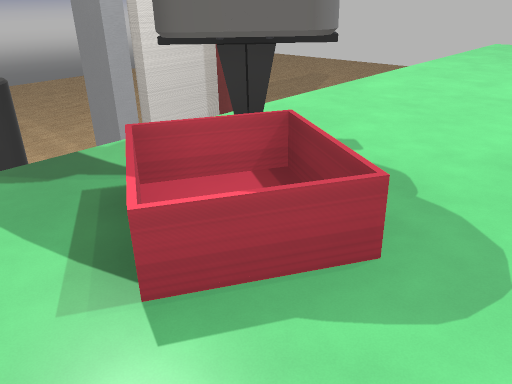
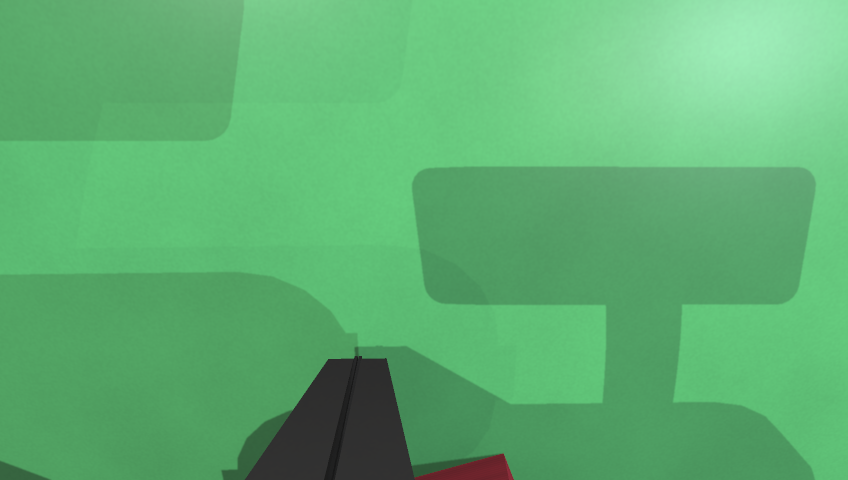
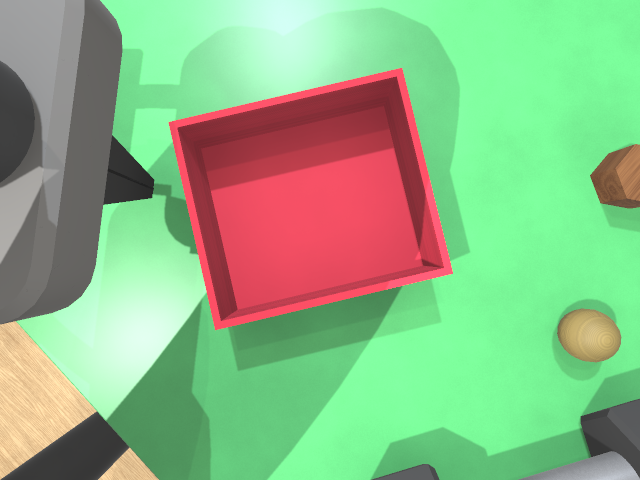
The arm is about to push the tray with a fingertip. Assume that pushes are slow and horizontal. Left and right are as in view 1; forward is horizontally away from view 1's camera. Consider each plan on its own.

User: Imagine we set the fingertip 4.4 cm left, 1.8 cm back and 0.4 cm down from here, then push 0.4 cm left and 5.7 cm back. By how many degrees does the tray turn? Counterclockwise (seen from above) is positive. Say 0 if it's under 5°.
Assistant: 13

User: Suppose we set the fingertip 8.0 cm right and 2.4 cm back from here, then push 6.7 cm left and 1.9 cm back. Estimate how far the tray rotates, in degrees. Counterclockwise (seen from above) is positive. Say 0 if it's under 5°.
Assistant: 16

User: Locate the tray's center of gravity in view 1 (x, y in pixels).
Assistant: (235, 192)

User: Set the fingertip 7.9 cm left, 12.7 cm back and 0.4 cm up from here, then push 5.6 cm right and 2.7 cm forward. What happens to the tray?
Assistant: It slides, and turns clockwise by about 15° (seen from above).

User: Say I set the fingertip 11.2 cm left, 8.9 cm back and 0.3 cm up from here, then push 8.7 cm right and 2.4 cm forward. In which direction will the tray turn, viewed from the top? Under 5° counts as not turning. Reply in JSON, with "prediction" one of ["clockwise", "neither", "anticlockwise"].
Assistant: {"prediction": "clockwise"}

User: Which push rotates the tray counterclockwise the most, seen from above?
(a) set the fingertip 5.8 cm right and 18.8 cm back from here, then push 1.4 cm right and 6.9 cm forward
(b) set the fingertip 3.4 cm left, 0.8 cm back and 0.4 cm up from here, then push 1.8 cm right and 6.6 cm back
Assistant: (a)

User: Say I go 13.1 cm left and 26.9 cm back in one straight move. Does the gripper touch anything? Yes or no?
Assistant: Yes

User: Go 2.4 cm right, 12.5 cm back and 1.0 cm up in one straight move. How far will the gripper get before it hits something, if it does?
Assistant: About 2.4 cm

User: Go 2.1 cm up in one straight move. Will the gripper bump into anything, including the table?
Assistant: No
